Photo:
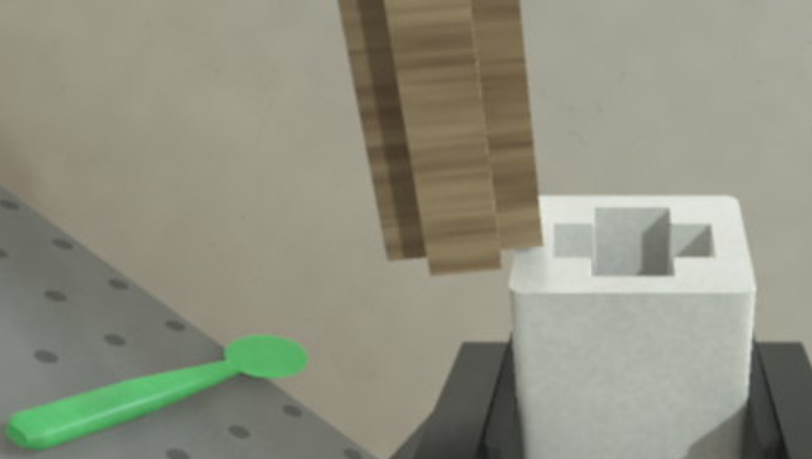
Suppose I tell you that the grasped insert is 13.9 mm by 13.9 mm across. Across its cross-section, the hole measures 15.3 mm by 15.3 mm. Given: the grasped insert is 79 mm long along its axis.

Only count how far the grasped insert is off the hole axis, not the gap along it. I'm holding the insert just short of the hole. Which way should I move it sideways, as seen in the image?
Right.

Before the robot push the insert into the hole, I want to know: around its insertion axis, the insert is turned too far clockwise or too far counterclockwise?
Too far counterclockwise

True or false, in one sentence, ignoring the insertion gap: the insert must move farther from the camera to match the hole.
True, it must move farther from the camera.

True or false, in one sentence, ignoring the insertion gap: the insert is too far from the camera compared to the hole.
False, it is not too far from the camera.

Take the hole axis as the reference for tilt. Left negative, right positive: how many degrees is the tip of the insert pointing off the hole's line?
2°

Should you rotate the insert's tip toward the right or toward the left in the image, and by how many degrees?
Toward the left, 2°
